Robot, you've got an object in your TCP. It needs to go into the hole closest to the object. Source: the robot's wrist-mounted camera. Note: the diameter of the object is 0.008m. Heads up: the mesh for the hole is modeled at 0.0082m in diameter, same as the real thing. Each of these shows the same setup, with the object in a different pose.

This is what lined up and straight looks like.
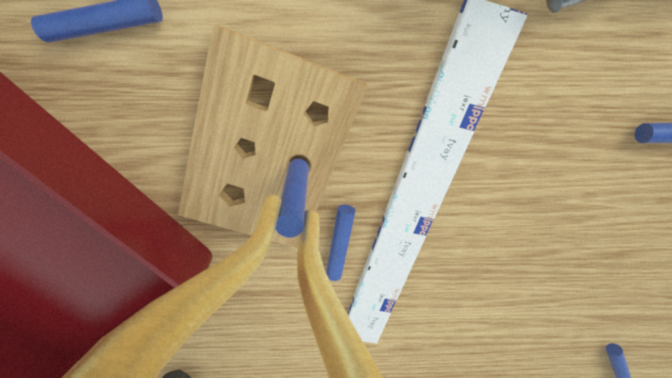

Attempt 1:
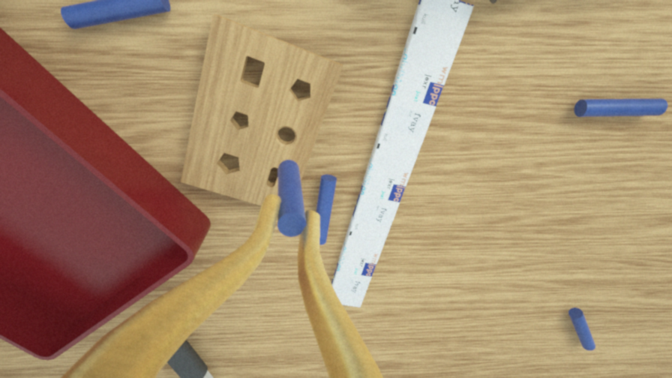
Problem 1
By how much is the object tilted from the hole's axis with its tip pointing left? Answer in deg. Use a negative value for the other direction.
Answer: 6
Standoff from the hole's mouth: 28 mm

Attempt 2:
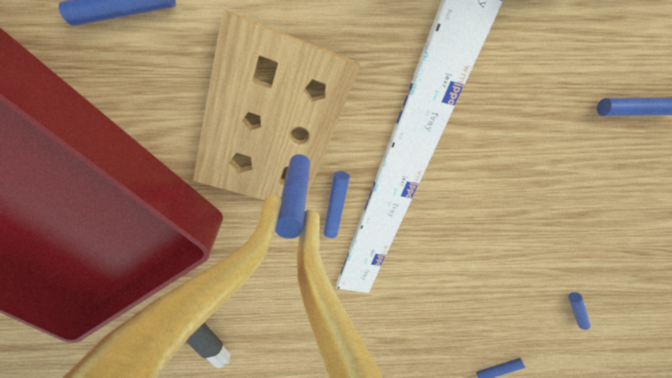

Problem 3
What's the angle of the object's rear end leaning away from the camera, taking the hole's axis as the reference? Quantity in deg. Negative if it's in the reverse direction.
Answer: -1

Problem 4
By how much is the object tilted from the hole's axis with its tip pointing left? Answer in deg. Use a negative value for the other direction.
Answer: -2
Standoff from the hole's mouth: 24 mm

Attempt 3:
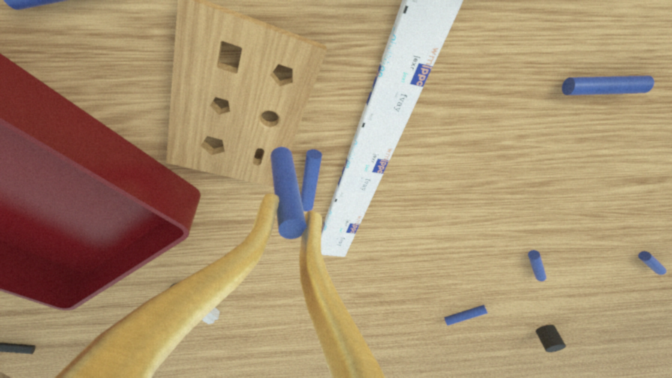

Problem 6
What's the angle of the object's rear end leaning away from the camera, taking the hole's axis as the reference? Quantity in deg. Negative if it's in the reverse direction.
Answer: -5

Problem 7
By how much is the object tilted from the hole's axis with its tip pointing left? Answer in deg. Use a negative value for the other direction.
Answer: 6
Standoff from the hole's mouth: 30 mm

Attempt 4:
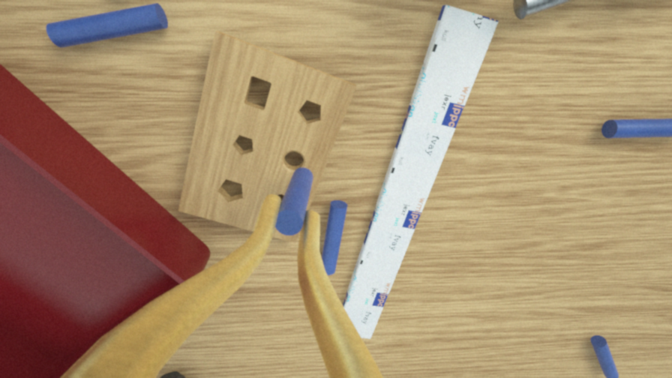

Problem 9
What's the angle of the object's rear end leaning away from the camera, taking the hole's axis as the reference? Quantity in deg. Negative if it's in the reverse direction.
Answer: -3

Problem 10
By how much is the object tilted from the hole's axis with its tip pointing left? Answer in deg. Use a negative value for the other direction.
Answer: -5
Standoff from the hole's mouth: 12 mm

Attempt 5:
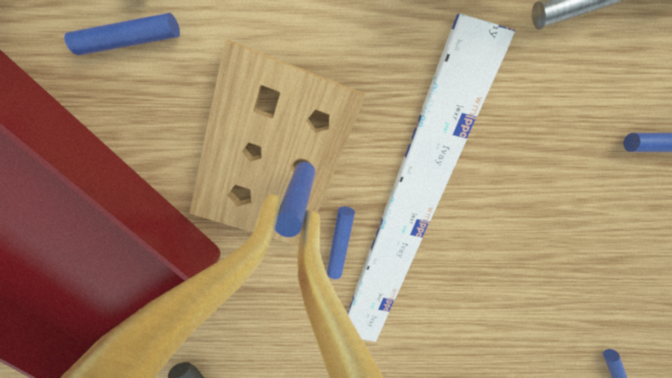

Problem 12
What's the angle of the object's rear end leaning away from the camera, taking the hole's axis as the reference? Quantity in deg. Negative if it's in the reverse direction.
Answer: -1

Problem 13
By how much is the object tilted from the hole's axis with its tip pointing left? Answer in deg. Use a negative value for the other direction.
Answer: -3
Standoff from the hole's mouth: 11 mm

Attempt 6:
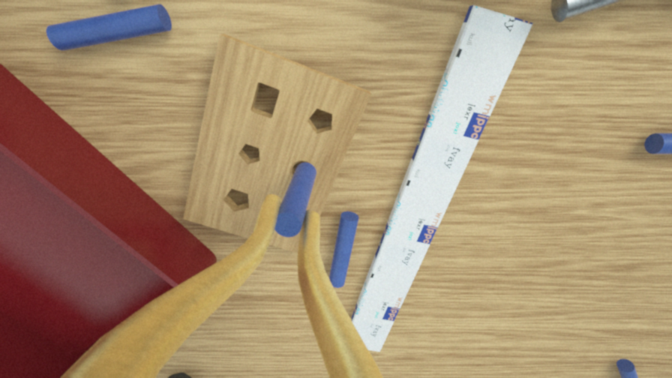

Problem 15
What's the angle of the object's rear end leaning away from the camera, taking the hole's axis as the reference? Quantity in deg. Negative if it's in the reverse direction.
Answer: -1

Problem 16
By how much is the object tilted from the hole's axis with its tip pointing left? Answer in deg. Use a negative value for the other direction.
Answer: -4
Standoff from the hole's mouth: 3 mm

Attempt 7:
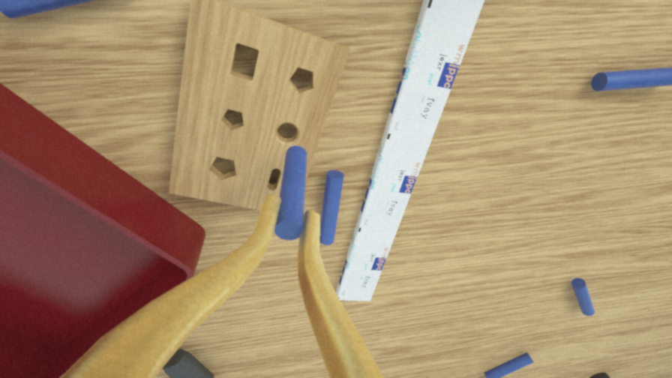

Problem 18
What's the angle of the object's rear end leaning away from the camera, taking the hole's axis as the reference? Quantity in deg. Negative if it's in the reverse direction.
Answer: 8

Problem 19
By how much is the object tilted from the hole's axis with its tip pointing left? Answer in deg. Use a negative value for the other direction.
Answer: -7
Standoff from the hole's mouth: 13 mm
